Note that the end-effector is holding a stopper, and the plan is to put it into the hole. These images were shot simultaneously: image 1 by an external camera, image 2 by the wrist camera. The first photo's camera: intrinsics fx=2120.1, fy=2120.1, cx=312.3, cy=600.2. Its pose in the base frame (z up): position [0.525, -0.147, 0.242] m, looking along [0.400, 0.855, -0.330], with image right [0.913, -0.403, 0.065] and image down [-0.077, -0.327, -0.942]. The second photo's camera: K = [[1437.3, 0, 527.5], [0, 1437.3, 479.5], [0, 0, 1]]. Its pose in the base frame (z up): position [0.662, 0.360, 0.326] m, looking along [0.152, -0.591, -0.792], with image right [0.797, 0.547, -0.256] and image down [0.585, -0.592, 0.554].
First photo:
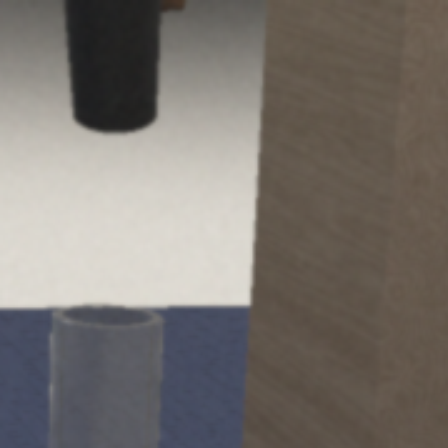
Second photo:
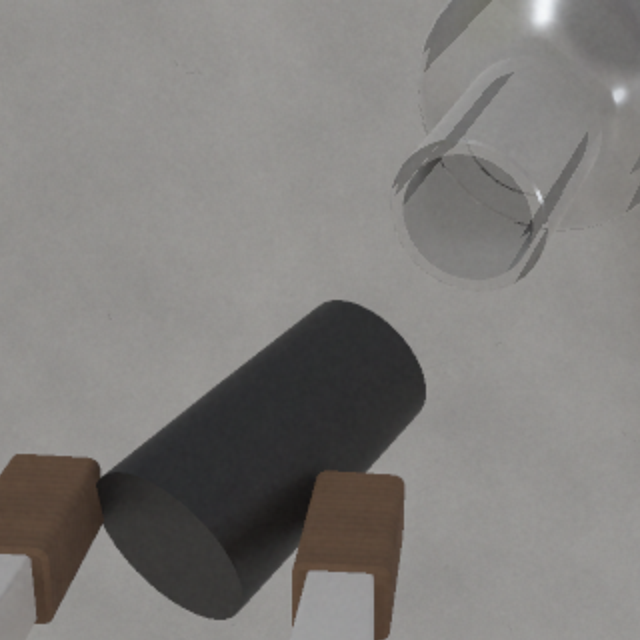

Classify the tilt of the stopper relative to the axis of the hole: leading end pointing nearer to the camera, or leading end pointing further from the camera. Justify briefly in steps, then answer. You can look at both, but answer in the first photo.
If it were straight, the stopper would be seen about 83° from end-on
It's seen about 64° from end-on
Its rear end leans 83 - 64 = 19° nearer to the camera, so its leading end points further from the camera
Answer: Further
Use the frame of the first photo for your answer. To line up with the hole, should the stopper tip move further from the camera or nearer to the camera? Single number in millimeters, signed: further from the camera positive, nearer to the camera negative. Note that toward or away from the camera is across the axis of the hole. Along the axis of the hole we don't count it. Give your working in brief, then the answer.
The first photo: leading end at (115, 114), hole at (108, 315)
The second photo: leading end at (366, 362), hole at (467, 218)
Let g be the gap along the axis, d the offset away from the first photo's camera, and s the offset to the right in the first photo
s ≈ 0.0 mm
In the first photo it looks 39.5 mm out along the axis: 0.98 g + 0.21 d = 39.5
In the second photo it looks 20.0 mm out along the axis: 0.5 g - 0.81 d + 0.3 s = 20.0
Solving: g = 40.3 mm, d = 0.2 mm
Answer: -0.2
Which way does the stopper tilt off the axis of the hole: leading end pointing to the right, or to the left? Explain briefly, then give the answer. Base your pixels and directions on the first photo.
Leading end at (115, 114)
20 mm back along its center line: (112, 18)
If it were straight, that would be at (118, 10)
The difference has a component of 5.4 px to the left
At about 5.19 px/mm, that's 5.4 / 5.19 = 1.0 mm
Its rear end leans asin(1.0 / 20) = 3° that way, so its leading end points to the right
Answer: Right
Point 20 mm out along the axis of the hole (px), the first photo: (111, 217)
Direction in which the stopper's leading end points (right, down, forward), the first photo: [-0.04, 0.78, 0.63]
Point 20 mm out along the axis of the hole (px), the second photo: (421, 283)
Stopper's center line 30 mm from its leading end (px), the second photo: (191, 525)
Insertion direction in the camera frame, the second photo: [0.26, -0.55, 0.79]
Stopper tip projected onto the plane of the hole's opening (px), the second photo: (467, 218)
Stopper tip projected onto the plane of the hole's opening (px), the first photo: (108, 315)
